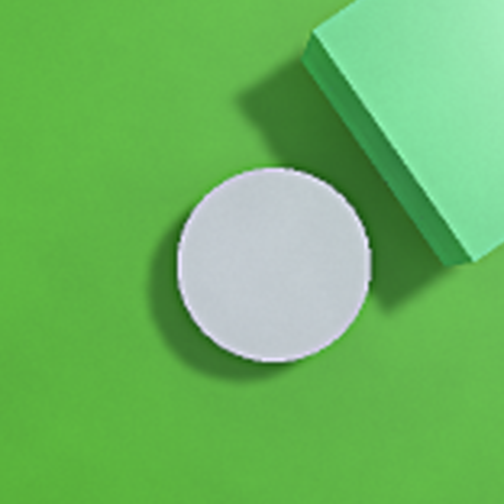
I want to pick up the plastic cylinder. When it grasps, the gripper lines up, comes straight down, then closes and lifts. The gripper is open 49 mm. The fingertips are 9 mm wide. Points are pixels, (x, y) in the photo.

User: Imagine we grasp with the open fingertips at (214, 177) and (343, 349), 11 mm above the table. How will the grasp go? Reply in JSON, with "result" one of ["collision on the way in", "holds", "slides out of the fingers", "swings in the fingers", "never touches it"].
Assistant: {"result": "holds"}
